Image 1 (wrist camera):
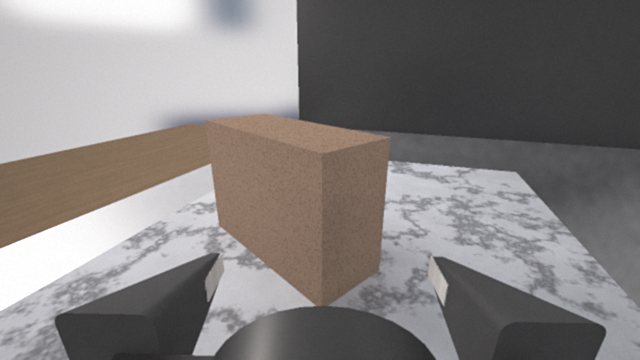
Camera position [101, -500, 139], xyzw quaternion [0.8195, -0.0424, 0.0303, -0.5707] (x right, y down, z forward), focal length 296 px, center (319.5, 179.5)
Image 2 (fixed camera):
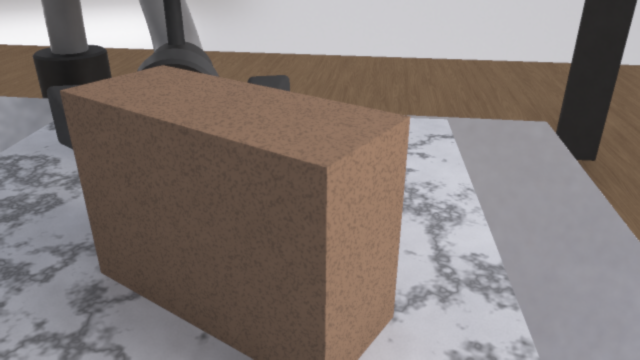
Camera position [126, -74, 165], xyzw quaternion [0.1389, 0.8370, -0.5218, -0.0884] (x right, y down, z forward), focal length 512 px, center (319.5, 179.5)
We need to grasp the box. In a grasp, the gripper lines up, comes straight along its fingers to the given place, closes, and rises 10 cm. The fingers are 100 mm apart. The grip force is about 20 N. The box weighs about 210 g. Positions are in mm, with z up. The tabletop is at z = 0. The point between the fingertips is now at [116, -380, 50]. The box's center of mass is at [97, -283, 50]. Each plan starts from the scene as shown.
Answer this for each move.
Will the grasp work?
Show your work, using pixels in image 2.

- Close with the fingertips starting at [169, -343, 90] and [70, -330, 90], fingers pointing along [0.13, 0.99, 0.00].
Open fingertips: [55, 100] and [261, 89]
Their height above the table: 90 mm
Way in: clear.
The fingers overlap it by 21 mm from their tips.
They meet a corner or a slope.
That's too steep for friction to hold.
Answer: No

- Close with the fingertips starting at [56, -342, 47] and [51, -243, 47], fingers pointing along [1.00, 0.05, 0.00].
Open fingertips: [283, 152] and [357, 238]
Their height above the table: 47 mm
Way in: a finger hits the box at [399, 241].
Answer: No
